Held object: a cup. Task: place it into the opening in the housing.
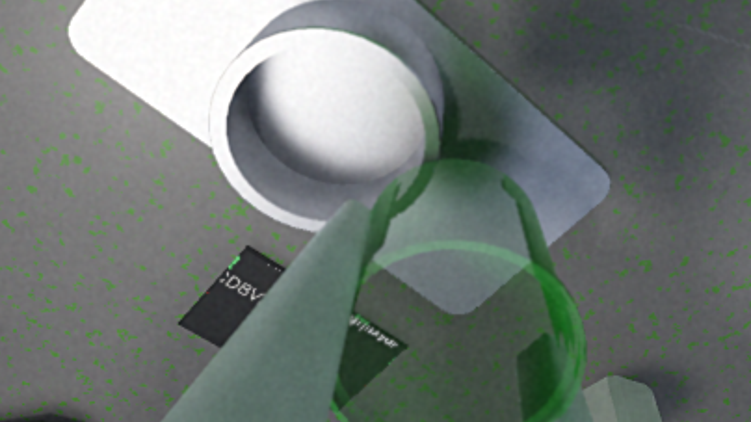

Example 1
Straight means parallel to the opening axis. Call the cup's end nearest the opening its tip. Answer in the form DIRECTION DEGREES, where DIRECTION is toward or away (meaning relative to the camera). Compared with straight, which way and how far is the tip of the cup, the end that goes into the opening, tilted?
away 6
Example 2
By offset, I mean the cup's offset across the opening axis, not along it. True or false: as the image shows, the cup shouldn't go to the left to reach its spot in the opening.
False
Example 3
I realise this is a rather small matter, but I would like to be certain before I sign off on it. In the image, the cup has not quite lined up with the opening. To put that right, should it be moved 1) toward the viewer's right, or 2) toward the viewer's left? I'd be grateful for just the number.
2
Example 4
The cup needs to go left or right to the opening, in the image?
Left
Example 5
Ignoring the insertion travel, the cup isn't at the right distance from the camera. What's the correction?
Bring it closer to the camera.
